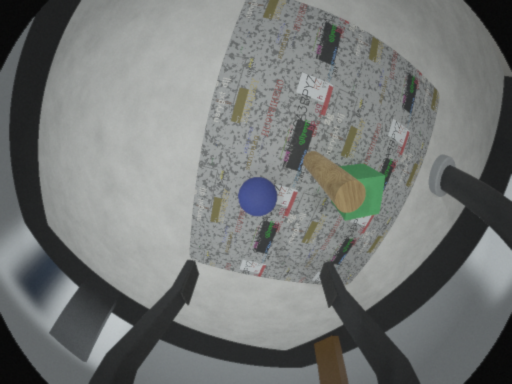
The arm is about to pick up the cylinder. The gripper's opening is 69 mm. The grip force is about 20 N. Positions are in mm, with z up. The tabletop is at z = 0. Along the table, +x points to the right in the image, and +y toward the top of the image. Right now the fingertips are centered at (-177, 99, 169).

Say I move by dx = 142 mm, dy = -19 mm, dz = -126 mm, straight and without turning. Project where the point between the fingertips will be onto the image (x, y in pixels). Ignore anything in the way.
(364, 199)

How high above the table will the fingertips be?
43 mm

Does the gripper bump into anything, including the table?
Yes.

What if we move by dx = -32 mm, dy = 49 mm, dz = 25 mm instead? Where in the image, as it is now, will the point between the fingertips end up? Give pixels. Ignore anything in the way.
(152, 217)

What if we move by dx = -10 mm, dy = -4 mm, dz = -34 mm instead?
(246, 238)

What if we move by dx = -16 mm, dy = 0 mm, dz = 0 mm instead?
(230, 270)

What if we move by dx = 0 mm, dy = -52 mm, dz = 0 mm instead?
(258, 313)

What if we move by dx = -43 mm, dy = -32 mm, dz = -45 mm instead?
(209, 253)

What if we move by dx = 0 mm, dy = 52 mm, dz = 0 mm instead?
(260, 180)

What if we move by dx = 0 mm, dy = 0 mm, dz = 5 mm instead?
(259, 278)
